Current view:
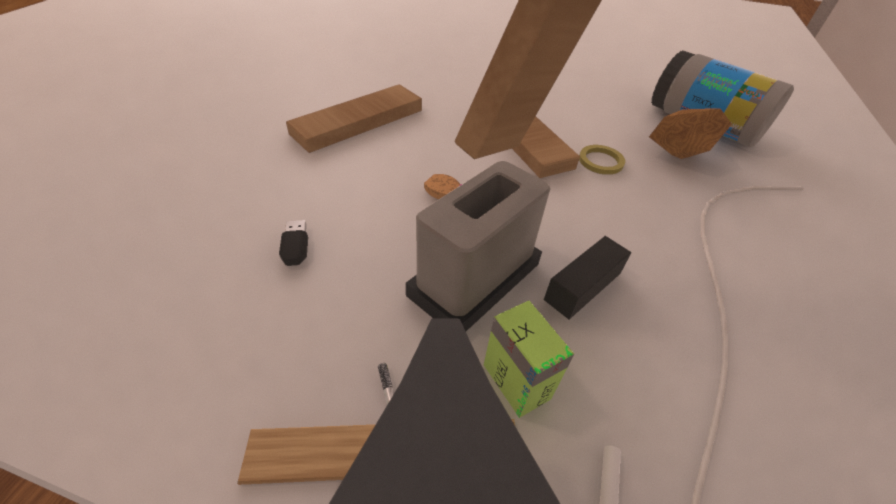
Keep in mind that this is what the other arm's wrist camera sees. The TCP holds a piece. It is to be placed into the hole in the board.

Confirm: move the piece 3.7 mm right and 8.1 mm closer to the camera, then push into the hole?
Not yet. That move goes the wrong way. Tilt the piece's top 18.4° left and 6.5° closer to the camera, pivoting on its tip. Move the piece 3.7 mm right and 8.1 mm farther from the camera. Then push it straight in.

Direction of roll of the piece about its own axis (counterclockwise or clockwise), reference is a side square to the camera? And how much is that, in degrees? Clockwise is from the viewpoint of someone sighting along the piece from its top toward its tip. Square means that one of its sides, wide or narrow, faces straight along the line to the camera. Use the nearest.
25.3° clockwise

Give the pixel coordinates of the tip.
(486, 146)

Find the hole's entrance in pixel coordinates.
(488, 194)

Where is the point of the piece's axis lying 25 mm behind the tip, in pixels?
(513, 93)

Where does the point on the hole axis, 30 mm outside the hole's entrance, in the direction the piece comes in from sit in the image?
(495, 142)

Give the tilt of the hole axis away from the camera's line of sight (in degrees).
51.6

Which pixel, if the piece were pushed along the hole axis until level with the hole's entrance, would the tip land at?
(479, 203)
